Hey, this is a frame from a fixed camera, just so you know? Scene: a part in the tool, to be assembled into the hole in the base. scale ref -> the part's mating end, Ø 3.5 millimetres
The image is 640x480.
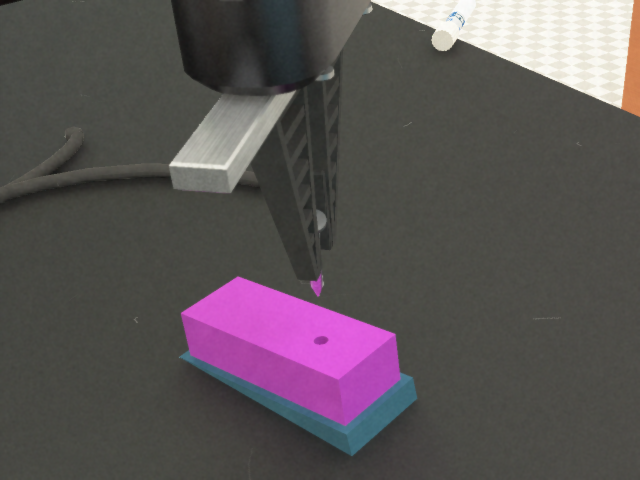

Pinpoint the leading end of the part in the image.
(318, 295)

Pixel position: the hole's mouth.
(321, 340)

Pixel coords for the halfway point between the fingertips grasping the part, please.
(317, 258)

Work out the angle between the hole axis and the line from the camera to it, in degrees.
56°

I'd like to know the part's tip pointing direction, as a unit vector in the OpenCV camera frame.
[0.05, 0.63, 0.78]

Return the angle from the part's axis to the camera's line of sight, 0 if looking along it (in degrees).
36°

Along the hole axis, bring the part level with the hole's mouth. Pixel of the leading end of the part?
(324, 336)

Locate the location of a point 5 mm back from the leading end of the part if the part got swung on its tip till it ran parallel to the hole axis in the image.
(315, 280)

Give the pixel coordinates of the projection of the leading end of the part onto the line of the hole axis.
(314, 299)

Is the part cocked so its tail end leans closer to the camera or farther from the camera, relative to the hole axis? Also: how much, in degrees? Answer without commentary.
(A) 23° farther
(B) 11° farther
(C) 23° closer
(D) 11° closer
C

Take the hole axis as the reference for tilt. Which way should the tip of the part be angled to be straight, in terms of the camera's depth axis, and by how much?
Toward the camera, 23°

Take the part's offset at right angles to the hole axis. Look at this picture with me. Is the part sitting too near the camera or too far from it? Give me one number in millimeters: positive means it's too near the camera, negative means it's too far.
-2 mm
